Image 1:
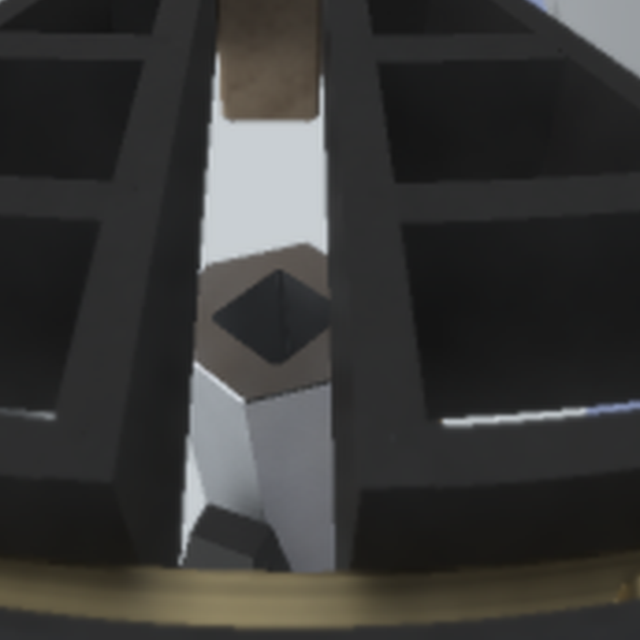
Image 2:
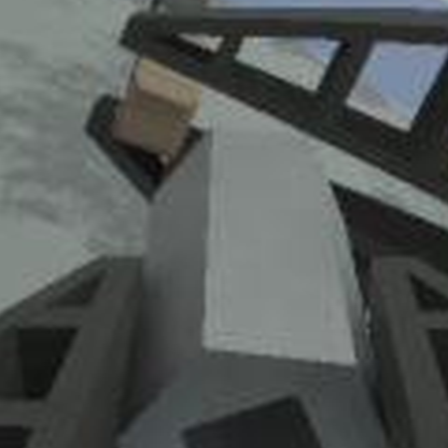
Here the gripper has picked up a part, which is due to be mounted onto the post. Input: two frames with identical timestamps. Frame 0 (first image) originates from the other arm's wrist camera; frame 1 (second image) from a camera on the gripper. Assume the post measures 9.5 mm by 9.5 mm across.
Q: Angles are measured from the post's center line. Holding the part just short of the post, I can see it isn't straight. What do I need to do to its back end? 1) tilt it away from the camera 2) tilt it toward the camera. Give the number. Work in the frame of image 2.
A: 2
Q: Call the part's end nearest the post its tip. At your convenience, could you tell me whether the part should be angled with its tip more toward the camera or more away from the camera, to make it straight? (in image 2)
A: Away
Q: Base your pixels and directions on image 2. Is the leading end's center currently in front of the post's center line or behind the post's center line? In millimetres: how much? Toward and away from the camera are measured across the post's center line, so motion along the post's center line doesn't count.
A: Behind, 5 mm
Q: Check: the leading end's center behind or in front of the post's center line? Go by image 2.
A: Behind
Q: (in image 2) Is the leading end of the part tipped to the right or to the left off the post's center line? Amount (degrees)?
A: Right, 1 degree
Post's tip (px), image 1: [271, 101]
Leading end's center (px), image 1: [277, 315]
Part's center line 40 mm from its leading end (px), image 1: [304, 518]
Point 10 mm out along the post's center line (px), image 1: [272, 178]
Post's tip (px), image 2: [154, 120]
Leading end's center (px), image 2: [249, 207]
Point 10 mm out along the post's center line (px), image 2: [149, 143]
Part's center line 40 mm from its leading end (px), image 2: [258, 419]
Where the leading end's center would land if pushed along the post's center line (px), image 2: [244, 160]
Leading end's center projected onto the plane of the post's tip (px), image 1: [275, 188]
